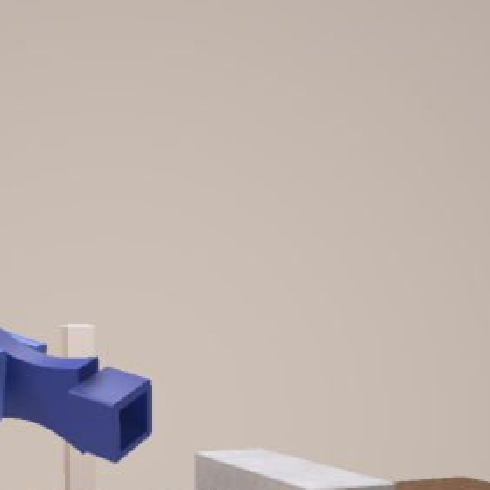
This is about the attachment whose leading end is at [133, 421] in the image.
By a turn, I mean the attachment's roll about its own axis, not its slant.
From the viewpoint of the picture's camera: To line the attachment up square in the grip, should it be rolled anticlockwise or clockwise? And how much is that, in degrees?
Clockwise, 15°
